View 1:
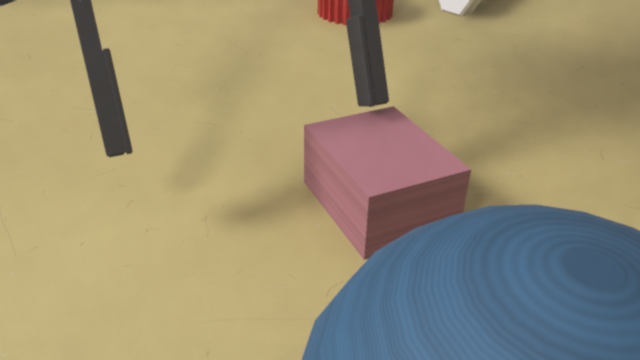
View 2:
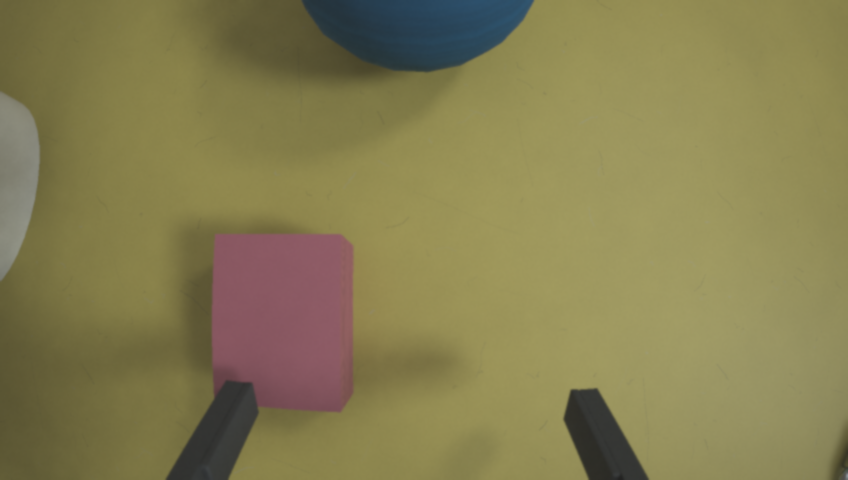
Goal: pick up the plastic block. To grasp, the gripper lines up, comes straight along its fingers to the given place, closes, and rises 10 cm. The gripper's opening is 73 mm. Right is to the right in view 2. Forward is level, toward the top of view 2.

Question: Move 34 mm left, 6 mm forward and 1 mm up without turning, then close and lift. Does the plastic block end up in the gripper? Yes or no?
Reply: No

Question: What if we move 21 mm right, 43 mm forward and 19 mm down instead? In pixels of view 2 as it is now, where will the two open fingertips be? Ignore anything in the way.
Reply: (354, 230) and (609, 237)
